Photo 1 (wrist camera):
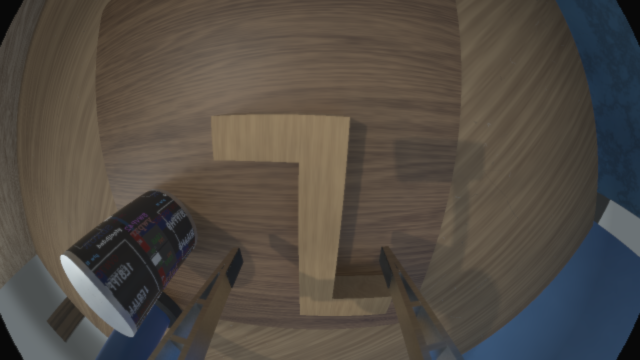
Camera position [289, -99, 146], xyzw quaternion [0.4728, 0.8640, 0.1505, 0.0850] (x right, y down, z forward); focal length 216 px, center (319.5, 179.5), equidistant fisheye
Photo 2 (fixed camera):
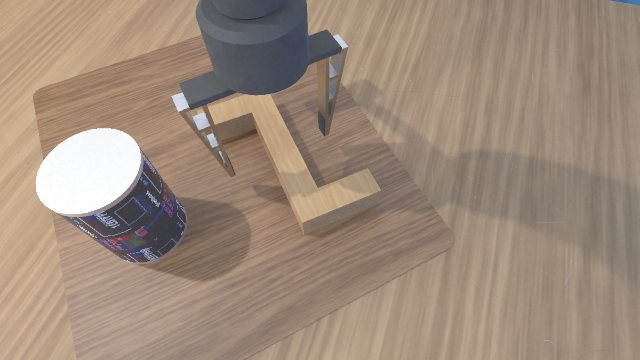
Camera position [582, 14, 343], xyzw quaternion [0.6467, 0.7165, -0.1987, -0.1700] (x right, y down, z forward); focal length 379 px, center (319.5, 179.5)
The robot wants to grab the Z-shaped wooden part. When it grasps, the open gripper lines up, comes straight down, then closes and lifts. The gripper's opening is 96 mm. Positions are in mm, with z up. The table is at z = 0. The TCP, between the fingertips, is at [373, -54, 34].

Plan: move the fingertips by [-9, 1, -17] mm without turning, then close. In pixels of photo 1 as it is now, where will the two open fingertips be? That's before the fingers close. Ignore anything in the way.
[253, 234] and [382, 232]

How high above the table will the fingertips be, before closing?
18 mm

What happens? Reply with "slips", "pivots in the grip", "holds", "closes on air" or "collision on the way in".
holds
